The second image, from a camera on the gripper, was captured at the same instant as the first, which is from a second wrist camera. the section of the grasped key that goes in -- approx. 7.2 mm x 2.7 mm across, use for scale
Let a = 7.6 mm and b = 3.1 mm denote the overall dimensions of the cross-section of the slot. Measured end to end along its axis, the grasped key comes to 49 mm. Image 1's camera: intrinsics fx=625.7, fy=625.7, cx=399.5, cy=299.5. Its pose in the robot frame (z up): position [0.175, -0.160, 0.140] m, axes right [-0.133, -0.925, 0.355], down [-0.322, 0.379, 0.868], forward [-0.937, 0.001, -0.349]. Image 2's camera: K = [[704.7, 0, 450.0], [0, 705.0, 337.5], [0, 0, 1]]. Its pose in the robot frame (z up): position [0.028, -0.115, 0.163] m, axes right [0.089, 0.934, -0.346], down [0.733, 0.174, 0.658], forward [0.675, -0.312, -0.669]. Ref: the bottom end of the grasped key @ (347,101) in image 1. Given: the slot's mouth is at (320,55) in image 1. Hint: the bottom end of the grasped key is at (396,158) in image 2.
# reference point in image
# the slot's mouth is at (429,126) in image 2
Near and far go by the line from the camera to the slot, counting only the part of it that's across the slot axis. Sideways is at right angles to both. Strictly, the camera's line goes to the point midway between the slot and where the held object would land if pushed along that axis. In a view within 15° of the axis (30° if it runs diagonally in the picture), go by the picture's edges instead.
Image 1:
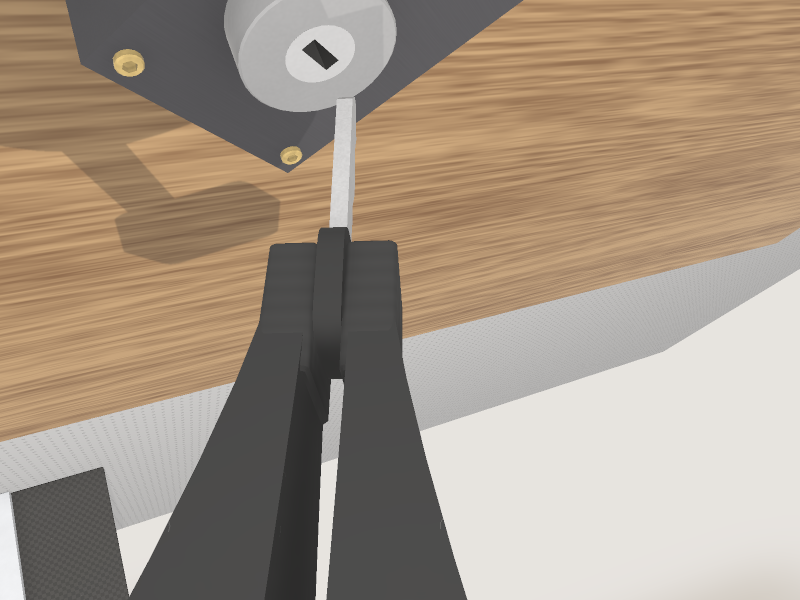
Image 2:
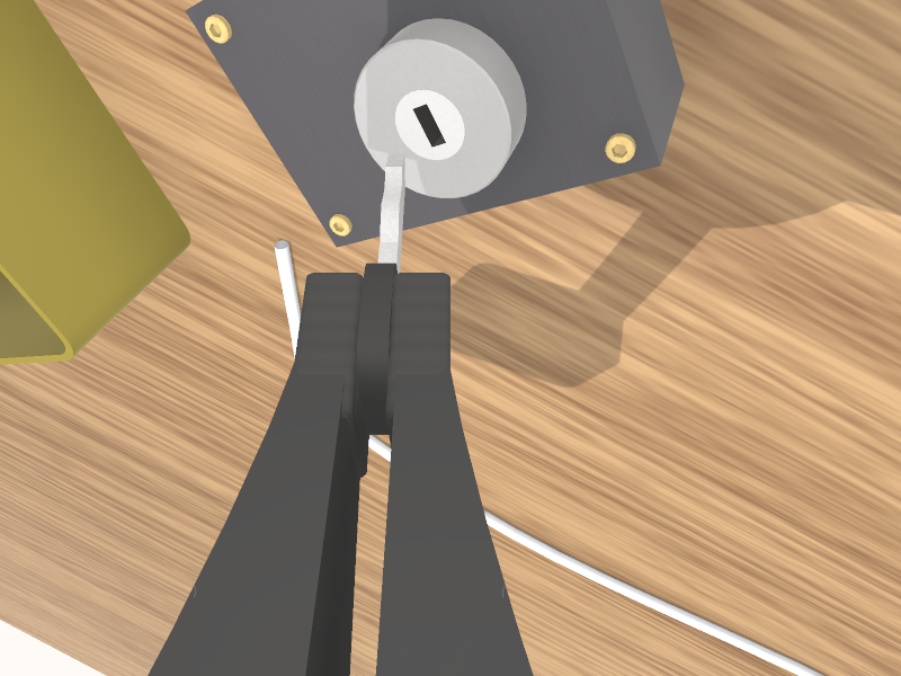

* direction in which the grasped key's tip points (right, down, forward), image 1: [0.00, -0.88, 0.47]

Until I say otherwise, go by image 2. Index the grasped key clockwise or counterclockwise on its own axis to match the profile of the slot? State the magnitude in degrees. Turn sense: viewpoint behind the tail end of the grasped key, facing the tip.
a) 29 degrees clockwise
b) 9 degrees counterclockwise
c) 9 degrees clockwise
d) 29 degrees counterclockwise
d

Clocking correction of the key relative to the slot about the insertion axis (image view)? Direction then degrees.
CCW 29 deg
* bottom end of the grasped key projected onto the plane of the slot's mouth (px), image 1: (326,52)
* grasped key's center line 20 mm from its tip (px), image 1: (343,193)
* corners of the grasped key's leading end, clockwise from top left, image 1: (339,97), (354,96), (356,106), (341,106)

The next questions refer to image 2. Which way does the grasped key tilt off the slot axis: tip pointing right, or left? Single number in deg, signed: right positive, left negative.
-20

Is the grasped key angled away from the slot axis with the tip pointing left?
yes
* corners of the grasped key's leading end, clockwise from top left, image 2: (388,153), (404,153), (405,163), (389,163)

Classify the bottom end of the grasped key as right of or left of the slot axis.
left

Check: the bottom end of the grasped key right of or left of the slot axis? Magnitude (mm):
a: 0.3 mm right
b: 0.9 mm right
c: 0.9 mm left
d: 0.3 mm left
c
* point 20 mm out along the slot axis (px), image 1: (356,140)
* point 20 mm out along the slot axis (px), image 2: (383,183)

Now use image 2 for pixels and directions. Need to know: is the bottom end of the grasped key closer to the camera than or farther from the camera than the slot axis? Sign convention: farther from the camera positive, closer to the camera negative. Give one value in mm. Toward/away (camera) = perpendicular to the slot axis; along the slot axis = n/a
+0.8

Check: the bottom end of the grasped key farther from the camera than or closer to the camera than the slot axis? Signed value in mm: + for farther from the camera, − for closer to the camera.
+0.8
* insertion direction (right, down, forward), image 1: [-0.35, -0.87, 0.35]
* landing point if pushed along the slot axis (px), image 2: (423,125)
